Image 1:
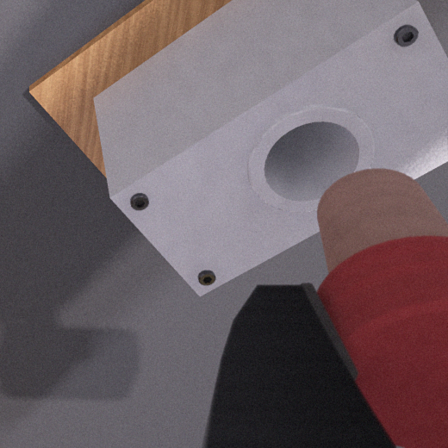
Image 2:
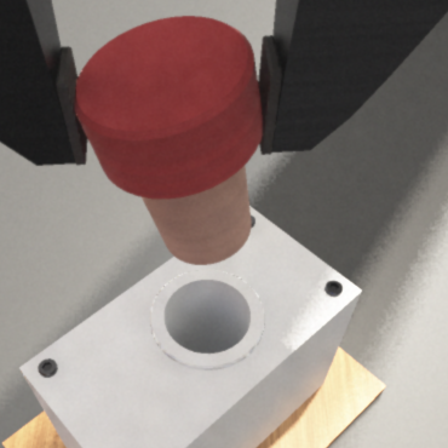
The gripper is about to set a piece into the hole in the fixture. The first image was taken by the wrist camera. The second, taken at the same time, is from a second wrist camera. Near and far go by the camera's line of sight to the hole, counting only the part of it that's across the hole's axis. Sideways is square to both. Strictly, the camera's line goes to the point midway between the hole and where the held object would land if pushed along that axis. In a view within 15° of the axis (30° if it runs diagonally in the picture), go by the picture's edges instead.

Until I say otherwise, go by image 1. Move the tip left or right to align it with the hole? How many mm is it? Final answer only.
4.1 mm left
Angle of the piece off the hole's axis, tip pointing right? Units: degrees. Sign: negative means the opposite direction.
9
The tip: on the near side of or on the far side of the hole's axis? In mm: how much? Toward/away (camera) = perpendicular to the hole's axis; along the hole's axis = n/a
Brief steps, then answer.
Image 1: tip at [370, 210], hole at [311, 162]
Image 2: tip at [207, 228], hole at [207, 315]
Let g be the gap along the axis, d the offset away from image 1's camera, and s the offset to the right in image 1
s ≈ 4.1 mm
In image 1 it looks 14.4 mm out along the axis: 0.62 g + 0.78 d - 0.01 s = 14.4
In image 2 it looks 20.1 mm out along the axis: 0.52 g - 0.6 d + 0.61 s = 20.1
Solving: g = 28.8 mm, d = -4.4 mm
Answer: 4.4 mm to the near side
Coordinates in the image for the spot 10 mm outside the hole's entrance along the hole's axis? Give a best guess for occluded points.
[327, 184]
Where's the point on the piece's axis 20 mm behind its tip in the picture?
[399, 276]
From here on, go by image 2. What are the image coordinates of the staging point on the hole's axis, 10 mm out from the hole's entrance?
[207, 294]
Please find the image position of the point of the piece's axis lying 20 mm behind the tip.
[189, 168]
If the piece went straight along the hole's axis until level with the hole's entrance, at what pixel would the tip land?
[206, 296]
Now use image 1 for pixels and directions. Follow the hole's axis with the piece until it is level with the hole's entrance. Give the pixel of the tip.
[317, 142]
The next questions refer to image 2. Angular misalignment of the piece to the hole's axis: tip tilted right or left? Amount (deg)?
11° right
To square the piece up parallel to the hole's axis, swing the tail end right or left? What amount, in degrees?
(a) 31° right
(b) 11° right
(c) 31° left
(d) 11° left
b
